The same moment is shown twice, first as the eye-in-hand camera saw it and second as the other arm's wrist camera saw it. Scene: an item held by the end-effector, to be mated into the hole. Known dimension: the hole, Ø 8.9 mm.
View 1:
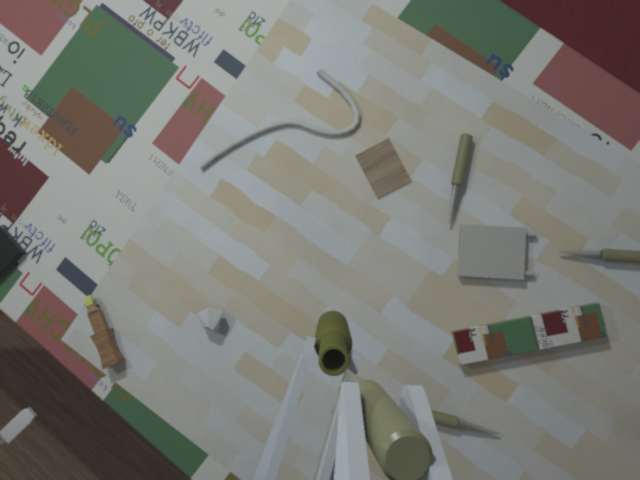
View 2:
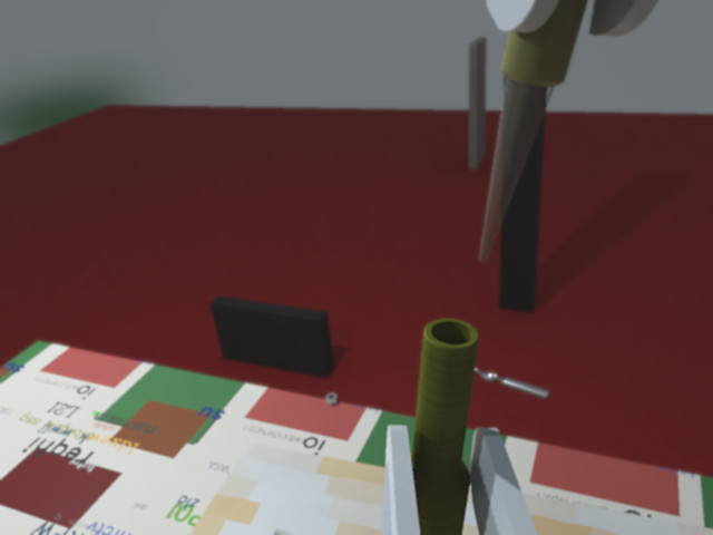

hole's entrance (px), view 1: (333, 360)
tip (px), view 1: (347, 371)
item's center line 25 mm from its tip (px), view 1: (359, 389)
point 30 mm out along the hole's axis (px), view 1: (334, 377)
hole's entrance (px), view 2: (451, 332)
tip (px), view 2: (482, 260)
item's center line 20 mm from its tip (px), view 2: (508, 165)
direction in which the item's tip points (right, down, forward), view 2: [-0.14, 0.88, 0.46]
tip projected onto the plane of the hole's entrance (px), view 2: (472, 331)
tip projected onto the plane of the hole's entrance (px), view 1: (345, 362)

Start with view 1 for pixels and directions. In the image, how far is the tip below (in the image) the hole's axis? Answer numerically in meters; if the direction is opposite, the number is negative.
0.001

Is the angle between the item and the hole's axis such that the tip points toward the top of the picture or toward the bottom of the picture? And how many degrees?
1° up

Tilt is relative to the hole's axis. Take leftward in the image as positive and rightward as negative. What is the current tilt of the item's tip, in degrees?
7°

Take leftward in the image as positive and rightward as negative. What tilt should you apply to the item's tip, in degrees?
-7°
